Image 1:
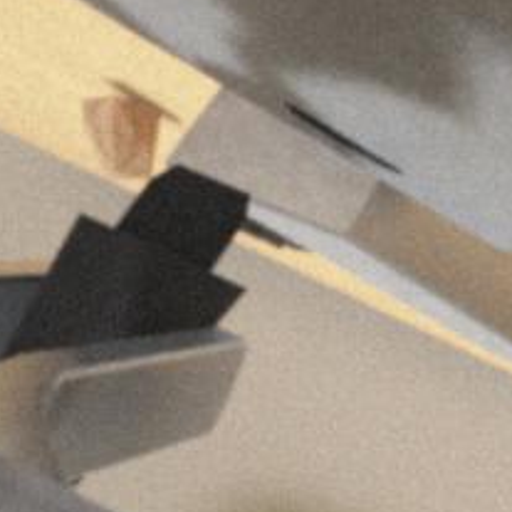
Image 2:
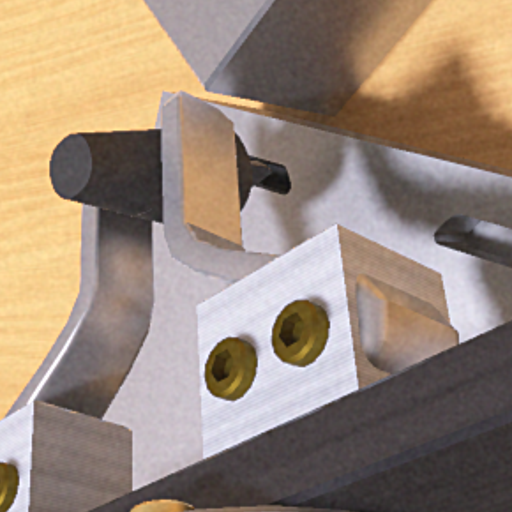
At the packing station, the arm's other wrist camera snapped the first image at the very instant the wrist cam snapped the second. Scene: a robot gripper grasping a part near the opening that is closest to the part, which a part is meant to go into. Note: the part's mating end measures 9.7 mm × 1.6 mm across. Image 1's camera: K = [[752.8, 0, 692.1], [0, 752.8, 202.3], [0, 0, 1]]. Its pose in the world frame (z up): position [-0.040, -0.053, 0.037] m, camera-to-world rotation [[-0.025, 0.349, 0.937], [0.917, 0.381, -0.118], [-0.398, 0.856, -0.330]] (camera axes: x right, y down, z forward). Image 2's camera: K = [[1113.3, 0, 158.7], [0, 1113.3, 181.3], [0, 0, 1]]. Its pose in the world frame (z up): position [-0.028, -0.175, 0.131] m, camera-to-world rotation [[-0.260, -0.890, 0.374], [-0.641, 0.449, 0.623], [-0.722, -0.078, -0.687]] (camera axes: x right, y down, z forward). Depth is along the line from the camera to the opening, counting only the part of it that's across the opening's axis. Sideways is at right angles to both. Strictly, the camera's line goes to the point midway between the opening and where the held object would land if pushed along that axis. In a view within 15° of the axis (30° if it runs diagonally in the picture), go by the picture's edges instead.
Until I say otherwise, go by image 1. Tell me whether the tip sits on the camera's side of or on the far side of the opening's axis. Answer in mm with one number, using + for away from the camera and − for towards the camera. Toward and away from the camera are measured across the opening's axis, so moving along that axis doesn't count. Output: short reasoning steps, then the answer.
Image 1: tip at (217,181), opening at (344,140)
Image 2: tip at (249,183), opening at (258,172)
Let g be the gap along the axis, d the offset away from image 1's camera, and s the offset to the right in image 1
s ≈ -6.5 mm
In image 1 it looks 8.1 mm out along the axis: 0.98 g + 0.2 d + 0.01 s = 8.1
In image 2 it looks 1.5 mm across the axis (down is positive): -1.0 d - 0.03 s = 1.5
Solving: g = 8.6 mm, d = -1.3 mm
Answer: -1.3
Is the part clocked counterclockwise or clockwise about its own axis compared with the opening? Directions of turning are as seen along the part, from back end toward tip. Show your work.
Across its tip, its midline runs from (183,166) to (253,196)
Matched to the opening, that would run from (172,157) to (260,203)
So it's rolled about 43° counterclockwise
Answer: Counterclockwise
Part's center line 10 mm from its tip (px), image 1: (142,287)
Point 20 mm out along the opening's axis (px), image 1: (213,337)
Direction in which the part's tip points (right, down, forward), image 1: [0.39, -0.86, 0.34]
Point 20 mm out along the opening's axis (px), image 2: (147,158)
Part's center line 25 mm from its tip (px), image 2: (91,168)
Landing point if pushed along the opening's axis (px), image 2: (295,188)
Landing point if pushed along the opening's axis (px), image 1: (277,98)
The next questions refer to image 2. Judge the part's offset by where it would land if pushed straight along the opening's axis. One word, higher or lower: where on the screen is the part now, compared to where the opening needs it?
lower
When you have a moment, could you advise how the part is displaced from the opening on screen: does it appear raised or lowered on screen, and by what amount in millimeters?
Lowered, 1.5 mm
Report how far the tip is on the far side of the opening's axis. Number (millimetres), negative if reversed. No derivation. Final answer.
-6.4
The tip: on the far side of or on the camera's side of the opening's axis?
Camera's side
